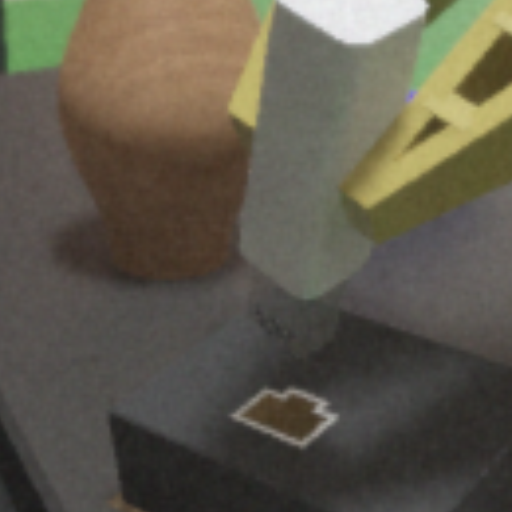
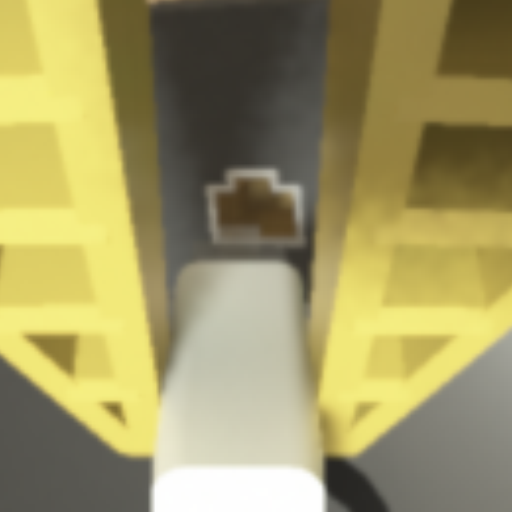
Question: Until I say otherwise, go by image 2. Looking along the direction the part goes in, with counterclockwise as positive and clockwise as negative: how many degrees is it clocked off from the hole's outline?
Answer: -6°
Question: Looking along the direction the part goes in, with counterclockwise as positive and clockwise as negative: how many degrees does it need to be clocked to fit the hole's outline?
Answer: 6°
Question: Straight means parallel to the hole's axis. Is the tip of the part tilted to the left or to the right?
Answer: The tip is tilted to the left.
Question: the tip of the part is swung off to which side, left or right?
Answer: left
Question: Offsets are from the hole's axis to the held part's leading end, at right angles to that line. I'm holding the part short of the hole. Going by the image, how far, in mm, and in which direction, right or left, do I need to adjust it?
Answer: 3.5 mm, left
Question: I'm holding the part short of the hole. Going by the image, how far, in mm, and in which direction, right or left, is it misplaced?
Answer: 3.5 mm, right
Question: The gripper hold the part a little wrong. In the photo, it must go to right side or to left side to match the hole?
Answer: Left side
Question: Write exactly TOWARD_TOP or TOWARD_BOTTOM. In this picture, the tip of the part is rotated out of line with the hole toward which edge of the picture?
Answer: TOWARD_TOP
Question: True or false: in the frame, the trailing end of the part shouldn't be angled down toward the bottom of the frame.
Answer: True
